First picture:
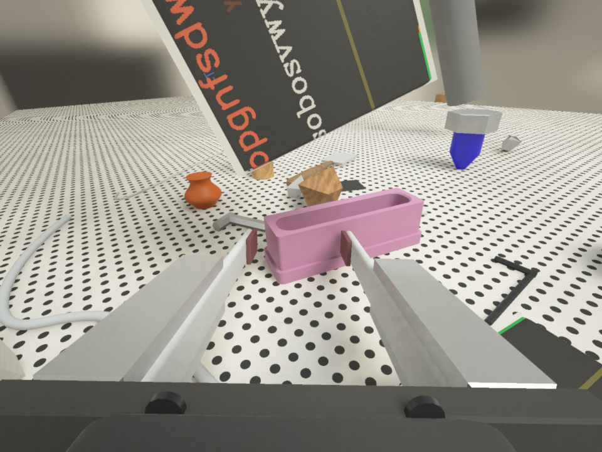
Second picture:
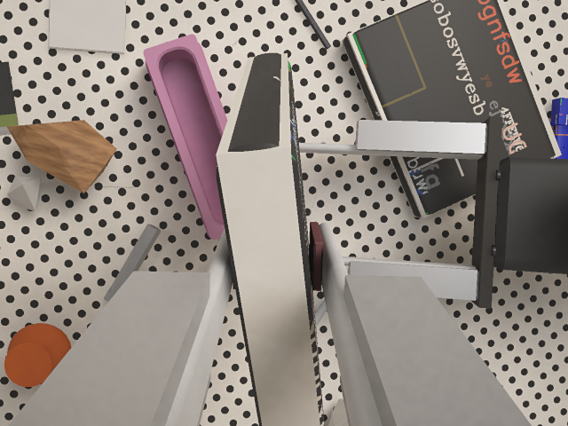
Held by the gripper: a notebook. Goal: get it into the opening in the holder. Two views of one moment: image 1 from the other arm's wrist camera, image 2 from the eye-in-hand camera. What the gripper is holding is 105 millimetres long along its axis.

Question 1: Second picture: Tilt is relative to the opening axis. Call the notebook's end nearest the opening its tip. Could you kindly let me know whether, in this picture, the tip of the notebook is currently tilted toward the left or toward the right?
The tip is tilted toward the right.
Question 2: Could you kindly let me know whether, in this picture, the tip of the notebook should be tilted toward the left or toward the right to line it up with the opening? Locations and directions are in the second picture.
The tip should be tilted toward the left.
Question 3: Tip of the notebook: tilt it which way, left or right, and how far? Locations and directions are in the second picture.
6.2° to the left
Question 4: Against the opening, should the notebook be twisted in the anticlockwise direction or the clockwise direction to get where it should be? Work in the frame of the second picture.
anticlockwise
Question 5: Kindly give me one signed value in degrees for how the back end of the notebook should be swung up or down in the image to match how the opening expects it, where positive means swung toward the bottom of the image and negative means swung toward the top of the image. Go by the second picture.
-22.0°
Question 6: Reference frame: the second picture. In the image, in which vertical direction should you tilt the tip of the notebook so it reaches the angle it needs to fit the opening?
Down
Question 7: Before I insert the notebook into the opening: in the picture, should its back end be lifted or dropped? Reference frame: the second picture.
Lifted
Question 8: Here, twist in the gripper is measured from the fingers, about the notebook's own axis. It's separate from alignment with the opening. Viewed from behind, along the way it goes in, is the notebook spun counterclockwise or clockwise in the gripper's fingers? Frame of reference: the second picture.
counterclockwise
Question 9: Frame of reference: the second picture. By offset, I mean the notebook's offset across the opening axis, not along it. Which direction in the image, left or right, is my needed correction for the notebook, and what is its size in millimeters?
Left, 31.9 mm
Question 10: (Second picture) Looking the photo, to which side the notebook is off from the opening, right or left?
Right
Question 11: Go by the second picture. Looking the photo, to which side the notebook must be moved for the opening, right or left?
Left
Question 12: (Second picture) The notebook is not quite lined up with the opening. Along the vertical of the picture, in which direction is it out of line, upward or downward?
Downward
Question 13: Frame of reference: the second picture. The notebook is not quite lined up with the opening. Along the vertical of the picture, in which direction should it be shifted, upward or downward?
Upward
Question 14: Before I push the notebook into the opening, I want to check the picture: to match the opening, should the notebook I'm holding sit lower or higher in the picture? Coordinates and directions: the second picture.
higher
